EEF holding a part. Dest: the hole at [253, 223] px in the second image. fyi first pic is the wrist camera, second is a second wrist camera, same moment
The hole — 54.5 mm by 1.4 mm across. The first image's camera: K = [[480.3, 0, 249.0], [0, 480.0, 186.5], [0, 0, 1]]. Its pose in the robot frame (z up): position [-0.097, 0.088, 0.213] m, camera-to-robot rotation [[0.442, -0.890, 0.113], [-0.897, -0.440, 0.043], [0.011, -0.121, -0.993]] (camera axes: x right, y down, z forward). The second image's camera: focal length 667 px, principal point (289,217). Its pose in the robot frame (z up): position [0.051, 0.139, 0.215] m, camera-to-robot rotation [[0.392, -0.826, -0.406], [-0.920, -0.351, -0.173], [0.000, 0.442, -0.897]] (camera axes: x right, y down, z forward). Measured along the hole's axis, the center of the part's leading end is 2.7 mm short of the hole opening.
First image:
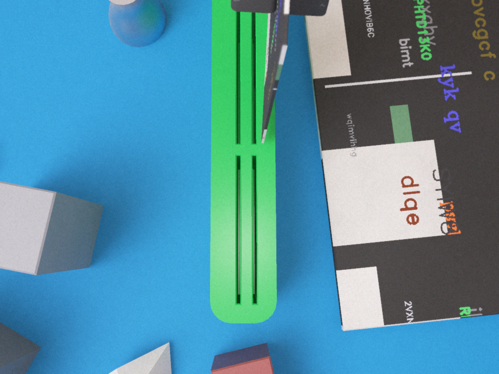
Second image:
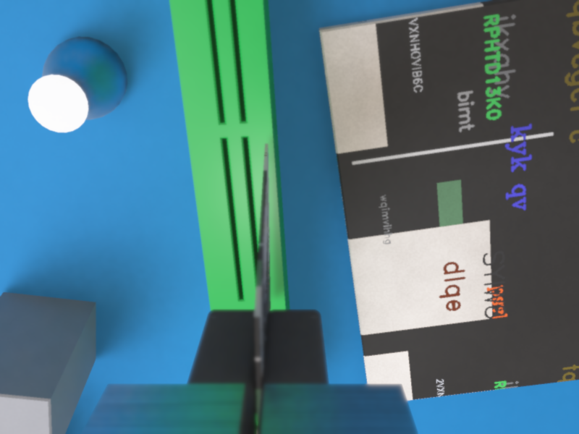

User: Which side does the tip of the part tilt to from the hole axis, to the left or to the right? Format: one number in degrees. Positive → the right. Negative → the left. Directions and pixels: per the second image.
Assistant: -1
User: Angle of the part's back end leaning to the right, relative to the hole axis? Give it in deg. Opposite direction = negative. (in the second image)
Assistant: +1
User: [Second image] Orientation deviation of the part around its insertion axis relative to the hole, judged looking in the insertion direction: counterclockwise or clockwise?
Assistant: clockwise
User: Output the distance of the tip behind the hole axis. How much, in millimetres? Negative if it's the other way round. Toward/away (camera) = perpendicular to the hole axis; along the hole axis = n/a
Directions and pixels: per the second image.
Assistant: +0.2
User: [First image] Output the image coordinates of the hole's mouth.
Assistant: (254,73)
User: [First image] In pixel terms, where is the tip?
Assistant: (266,73)
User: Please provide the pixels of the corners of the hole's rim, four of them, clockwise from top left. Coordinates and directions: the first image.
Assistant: (251,8), (255,8), (256,141), (252,141)
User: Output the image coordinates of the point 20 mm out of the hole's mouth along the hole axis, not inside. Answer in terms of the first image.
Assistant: (255,52)
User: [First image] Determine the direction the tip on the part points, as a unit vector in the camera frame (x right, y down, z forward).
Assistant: [-0.02, 0.13, 0.99]
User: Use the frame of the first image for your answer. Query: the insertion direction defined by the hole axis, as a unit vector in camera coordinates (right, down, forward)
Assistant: [-0.01, 0.12, 0.99]
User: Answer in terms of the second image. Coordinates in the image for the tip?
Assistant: (267,229)
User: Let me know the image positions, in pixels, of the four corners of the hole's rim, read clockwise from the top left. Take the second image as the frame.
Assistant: (242,140), (247,140), (262,296), (257,297)
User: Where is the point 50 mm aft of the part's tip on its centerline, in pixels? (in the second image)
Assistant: (264,326)
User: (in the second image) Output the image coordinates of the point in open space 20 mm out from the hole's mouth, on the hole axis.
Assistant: (249,256)
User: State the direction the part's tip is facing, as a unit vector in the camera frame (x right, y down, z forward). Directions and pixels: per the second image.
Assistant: [-0.01, -0.43, 0.90]
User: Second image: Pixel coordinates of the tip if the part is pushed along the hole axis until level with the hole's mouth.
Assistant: (268,225)
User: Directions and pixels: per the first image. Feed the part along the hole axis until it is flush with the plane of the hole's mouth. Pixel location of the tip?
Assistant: (265,75)
